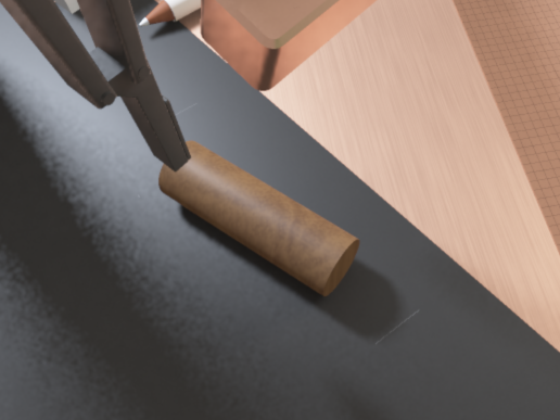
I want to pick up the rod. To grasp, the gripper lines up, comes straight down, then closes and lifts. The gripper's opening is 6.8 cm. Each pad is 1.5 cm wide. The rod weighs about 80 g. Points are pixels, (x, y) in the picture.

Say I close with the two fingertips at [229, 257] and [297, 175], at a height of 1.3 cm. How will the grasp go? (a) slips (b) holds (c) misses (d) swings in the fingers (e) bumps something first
b
